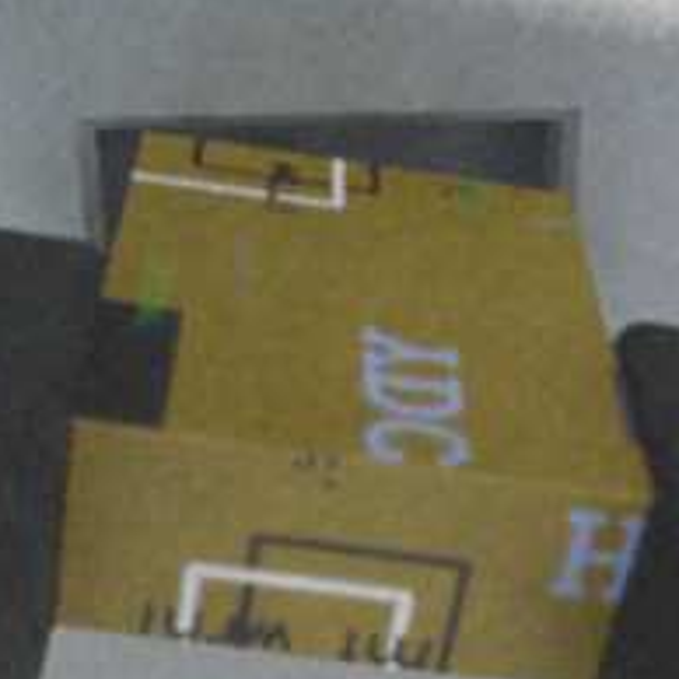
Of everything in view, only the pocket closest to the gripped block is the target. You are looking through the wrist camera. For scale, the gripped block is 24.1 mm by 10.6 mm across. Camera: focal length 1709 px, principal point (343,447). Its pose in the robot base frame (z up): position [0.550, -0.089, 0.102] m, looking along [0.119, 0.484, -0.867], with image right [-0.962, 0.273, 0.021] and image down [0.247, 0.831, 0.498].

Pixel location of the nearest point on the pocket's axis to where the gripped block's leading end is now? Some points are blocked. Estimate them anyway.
(331,240)

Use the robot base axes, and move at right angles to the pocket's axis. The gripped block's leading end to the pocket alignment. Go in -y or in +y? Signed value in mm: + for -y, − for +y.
0.6

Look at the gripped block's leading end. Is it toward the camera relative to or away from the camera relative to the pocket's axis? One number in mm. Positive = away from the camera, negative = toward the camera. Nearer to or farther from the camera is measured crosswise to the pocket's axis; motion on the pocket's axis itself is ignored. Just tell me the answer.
0.5

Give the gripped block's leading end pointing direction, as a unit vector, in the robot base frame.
[-0.03, -0.03, -1.00]

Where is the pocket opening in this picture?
(331,236)

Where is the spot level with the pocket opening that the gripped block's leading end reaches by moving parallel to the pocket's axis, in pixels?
(344,243)

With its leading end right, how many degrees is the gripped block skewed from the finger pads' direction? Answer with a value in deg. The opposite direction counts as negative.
0.0

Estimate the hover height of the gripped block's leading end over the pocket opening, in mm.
0.5

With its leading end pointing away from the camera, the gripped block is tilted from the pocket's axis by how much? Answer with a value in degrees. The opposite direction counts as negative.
-2.3

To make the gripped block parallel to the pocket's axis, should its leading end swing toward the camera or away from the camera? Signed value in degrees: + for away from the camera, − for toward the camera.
2.3

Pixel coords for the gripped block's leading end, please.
(344,247)

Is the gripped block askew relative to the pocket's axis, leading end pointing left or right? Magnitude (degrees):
1.3° right

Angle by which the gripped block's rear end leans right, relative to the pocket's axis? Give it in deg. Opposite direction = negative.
-1.3

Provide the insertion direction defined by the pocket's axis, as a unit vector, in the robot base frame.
[0.00, 0.00, -1.00]

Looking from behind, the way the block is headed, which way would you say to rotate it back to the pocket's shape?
Counterclockwise.

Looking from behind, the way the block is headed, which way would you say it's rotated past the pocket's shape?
Clockwise.
